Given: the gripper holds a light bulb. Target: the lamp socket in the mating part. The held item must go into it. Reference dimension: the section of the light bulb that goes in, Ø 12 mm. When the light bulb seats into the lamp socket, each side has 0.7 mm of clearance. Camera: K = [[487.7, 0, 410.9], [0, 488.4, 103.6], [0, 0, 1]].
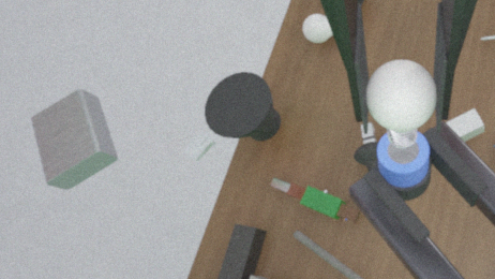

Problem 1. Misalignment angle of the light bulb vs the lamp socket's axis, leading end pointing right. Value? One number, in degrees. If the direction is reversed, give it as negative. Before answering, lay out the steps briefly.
Leading end at (402, 135)
30 mm back along its center line: (401, 90)
If it were straight, that would be at (401, 90)
The difference has a component of 0.0 px left
At about 2.93 px/mm, that's 0.0 / 2.93 = 0.0 mm
Its rear end leans asin(0.0 / 30) = 0° that way
So: 0
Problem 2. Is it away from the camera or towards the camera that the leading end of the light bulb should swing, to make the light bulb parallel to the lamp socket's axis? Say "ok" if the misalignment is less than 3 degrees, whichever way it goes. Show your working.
If it were straight, the light bulb would be seen about 31° from end-on
It's seen about 31° from end-on
Its rear end leans 31 - 31 = 0°
So: ok
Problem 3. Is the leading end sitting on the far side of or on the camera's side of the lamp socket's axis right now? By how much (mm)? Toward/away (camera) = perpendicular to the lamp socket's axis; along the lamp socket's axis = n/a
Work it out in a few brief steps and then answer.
Leading end at (402, 135), lamp socket at (403, 149)
Gap along the axis ≈ 14.3 mm
Pushed straight in, it lands at (402, 153)
Its miss has a component of 3.9 px towards the camera
Scale that way ≈ 2.1 px/mm
Offset = 3.9 / 2.1 = 1.9 mm
So: Camera's side, 1.9 mm
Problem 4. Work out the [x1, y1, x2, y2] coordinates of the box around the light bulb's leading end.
[387, 123, 417, 148]
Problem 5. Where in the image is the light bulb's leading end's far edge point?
(402, 123)
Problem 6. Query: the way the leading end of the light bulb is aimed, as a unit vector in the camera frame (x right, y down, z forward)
[0.00, 0.57, 0.82]
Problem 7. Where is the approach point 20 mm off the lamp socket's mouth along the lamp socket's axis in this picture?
(402, 124)
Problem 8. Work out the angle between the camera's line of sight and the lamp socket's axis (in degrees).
30 degrees
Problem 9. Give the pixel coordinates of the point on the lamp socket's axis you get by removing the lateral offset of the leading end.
(402, 131)
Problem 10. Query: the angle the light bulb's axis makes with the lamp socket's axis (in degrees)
0 degrees
